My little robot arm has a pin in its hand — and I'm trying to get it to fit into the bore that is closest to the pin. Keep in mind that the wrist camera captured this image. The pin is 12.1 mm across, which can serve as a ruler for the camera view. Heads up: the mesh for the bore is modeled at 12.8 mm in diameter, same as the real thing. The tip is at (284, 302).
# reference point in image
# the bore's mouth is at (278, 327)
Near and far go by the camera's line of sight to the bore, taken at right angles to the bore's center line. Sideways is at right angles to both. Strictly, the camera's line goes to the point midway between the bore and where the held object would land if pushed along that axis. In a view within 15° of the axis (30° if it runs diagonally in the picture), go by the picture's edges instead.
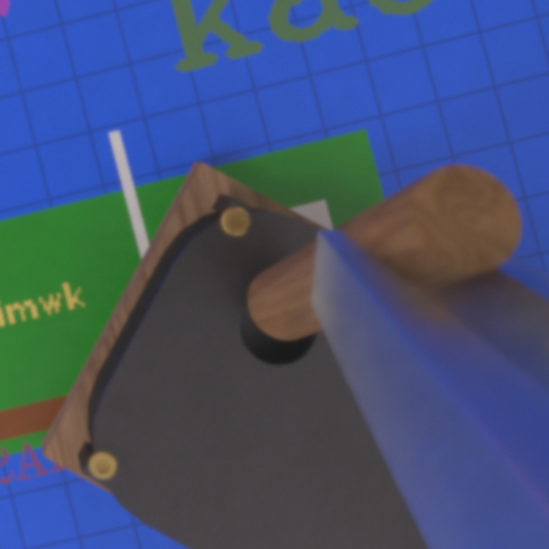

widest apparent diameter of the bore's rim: 78 px
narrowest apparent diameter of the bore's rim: 75 px
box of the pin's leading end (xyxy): [247, 266, 321, 339]

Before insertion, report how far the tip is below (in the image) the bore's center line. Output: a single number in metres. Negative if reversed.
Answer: -0.004

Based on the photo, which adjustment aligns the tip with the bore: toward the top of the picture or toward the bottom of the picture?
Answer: down
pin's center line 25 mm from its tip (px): (339, 276)
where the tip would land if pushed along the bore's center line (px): (278, 299)

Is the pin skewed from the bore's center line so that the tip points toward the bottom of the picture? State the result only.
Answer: yes

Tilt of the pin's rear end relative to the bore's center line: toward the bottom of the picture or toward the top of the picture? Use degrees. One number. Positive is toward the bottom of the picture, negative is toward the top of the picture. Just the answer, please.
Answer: -16
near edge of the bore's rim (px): (245, 307)
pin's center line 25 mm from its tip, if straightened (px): (329, 328)
